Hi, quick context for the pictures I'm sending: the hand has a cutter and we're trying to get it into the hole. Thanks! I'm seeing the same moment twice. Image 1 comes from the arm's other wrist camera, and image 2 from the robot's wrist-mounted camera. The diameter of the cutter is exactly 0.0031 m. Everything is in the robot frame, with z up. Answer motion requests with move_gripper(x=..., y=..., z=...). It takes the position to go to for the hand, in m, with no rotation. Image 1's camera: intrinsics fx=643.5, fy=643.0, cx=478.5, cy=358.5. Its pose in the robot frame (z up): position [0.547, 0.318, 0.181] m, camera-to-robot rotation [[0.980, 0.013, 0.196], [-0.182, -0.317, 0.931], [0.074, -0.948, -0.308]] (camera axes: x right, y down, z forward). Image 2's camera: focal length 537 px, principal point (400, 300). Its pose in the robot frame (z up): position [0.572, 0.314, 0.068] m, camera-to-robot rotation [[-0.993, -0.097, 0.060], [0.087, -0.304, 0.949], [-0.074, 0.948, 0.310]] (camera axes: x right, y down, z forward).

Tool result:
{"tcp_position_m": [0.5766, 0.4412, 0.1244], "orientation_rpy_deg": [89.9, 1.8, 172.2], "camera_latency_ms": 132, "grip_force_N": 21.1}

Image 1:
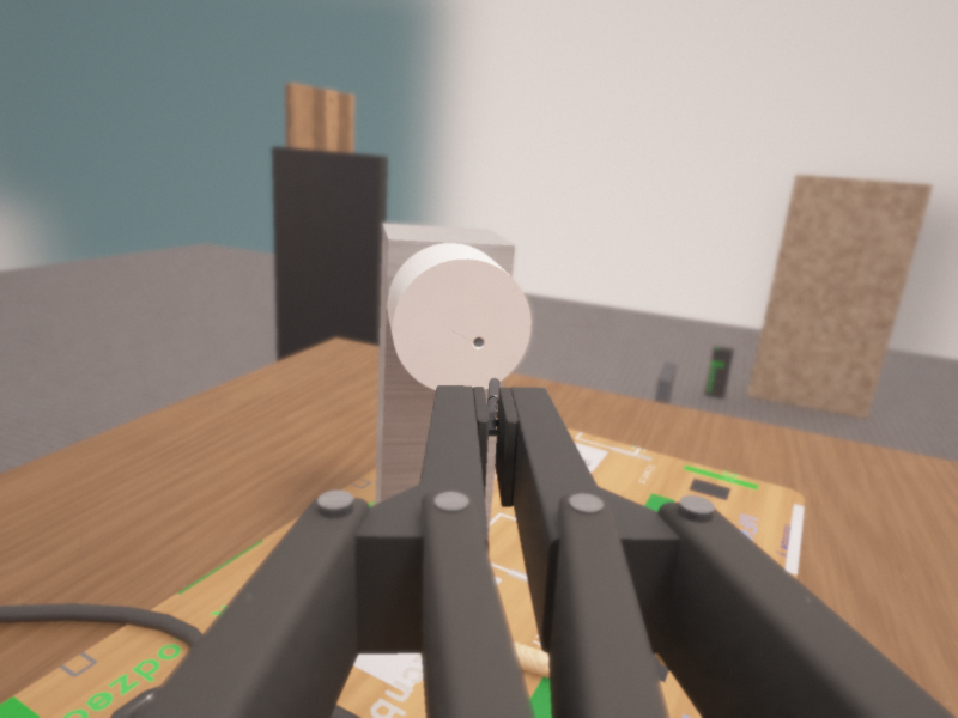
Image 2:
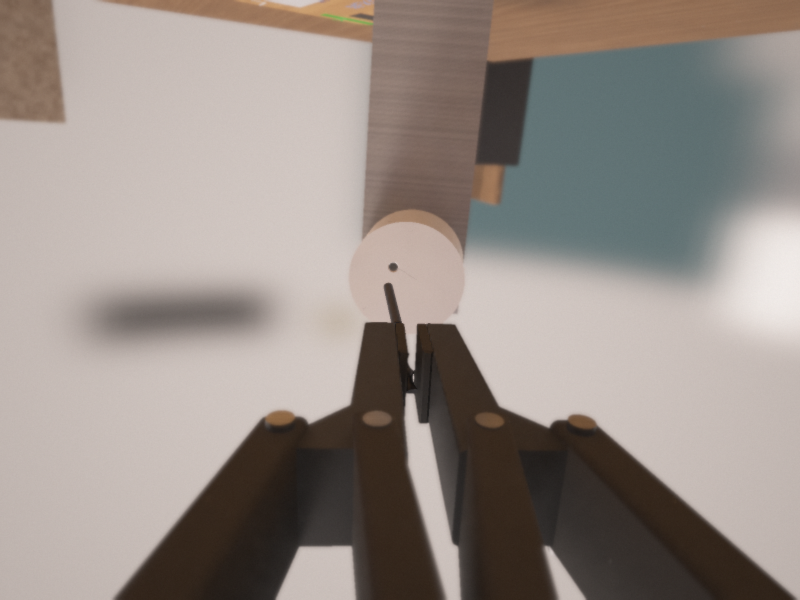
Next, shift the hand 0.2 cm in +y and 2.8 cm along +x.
move_gripper(x=0.6046, y=0.4432, z=0.1244)
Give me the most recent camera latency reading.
132 ms
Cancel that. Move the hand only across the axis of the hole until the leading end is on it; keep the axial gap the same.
move_gripper(x=0.5780, y=0.4412, z=0.1262)
